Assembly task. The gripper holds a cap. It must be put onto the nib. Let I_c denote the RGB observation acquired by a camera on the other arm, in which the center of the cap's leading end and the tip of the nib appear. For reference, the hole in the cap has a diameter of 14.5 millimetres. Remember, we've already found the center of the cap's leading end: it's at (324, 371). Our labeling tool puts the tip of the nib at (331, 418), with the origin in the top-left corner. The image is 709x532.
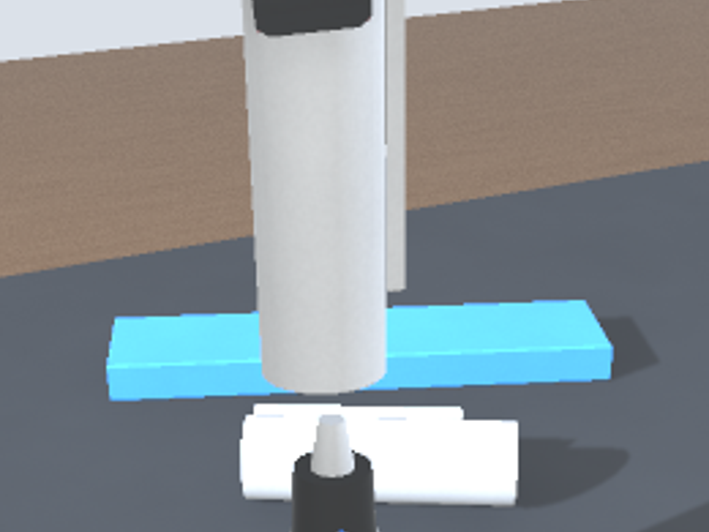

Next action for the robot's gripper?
Swing the cap's upper end 3° towards the camera, pivoting on its leading end. Shift the cap 0.09 cm right and 0.43 cm towards the camera. Then push it straight on.
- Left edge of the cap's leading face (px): (261, 373)
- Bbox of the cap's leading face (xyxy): [261, 350, 386, 395]
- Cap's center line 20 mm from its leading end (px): (320, 233)
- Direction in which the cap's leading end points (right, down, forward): [0.02, 0.86, 0.51]
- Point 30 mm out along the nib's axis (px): (327, 212)
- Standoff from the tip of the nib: 0.54 cm
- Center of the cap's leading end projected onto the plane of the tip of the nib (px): (325, 406)
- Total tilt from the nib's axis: 3°
